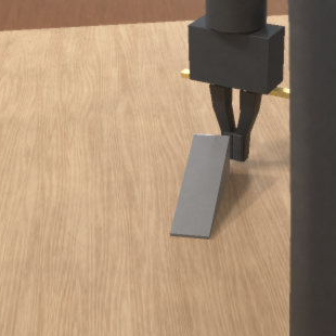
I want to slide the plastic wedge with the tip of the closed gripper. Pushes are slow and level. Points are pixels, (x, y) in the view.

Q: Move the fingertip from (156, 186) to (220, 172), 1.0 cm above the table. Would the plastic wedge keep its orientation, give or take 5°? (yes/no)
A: no
